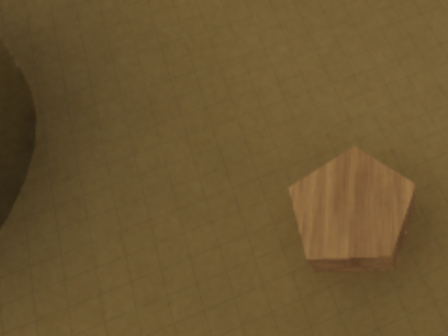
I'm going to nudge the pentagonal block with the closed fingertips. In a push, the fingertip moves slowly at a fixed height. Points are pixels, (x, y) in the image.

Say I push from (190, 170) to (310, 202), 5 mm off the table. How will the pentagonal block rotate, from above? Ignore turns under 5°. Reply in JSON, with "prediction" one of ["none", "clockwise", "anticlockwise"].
{"prediction": "none"}
